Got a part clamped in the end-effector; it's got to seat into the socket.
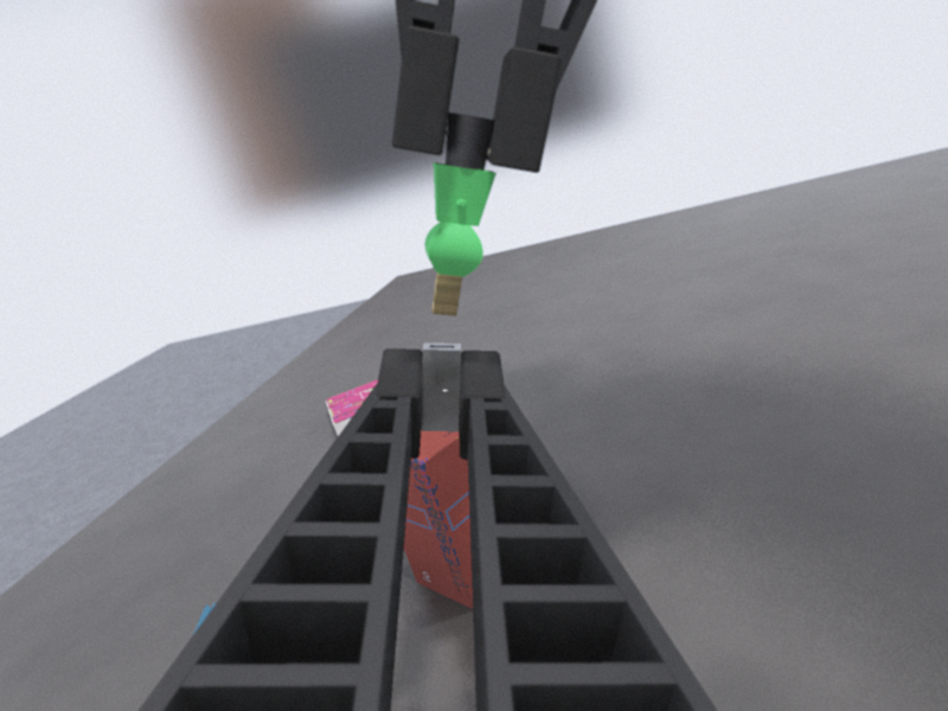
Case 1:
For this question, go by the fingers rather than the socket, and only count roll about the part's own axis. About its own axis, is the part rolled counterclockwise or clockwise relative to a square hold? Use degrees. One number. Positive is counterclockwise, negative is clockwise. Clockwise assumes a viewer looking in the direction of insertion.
+8
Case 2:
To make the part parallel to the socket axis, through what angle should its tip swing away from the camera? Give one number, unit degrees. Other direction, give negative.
0
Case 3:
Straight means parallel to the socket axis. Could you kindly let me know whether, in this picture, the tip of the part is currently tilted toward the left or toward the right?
The tip is tilted toward the left.
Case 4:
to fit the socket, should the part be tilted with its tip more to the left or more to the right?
right
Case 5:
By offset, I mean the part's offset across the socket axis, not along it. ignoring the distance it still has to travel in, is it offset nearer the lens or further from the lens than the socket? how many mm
nearer the lens, 7.6 mm
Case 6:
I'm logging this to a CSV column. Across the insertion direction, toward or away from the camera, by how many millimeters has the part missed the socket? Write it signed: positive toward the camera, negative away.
7.6
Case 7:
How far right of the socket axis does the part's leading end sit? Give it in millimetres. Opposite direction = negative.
+0.3
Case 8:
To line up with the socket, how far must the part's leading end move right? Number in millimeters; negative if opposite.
-0.3
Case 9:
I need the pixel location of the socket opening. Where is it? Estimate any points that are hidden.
(442, 346)
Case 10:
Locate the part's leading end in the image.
(444, 314)
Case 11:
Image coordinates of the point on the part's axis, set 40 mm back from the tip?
(467, 146)
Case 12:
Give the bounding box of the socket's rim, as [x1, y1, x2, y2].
[429, 345, 454, 348]
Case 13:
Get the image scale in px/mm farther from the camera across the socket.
1.2
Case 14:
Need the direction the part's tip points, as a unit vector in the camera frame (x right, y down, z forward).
[-0.15, 0.93, 0.34]
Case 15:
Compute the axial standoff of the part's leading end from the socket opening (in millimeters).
11.2 mm
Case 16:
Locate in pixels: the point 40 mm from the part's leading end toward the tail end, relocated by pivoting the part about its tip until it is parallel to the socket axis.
(448, 144)
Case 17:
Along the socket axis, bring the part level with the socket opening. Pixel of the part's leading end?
(443, 356)
